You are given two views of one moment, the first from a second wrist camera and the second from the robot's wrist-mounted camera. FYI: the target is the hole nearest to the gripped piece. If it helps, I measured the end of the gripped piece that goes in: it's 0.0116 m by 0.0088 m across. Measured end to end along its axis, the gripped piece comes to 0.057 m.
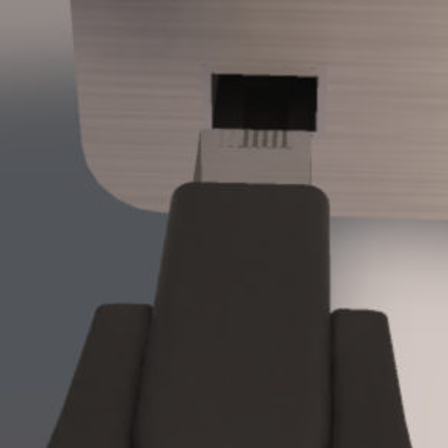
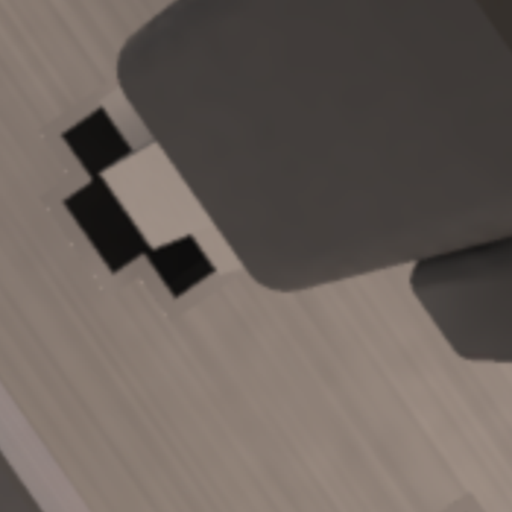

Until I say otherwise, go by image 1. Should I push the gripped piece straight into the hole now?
Yes. It's lined up and straight, so guide it straight in.
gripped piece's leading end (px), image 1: (256, 156)
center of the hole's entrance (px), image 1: (264, 102)
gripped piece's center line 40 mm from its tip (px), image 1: (238, 394)
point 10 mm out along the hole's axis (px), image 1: (261, 145)
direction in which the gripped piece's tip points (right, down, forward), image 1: [0.00, -0.60, 0.80]
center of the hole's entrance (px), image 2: (165, 183)
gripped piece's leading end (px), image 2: (208, 154)
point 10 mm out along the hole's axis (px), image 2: (206, 164)
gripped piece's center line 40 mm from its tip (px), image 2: (451, 31)
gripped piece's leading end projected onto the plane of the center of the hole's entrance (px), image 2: (158, 179)
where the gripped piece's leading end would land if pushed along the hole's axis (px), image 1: (260, 103)
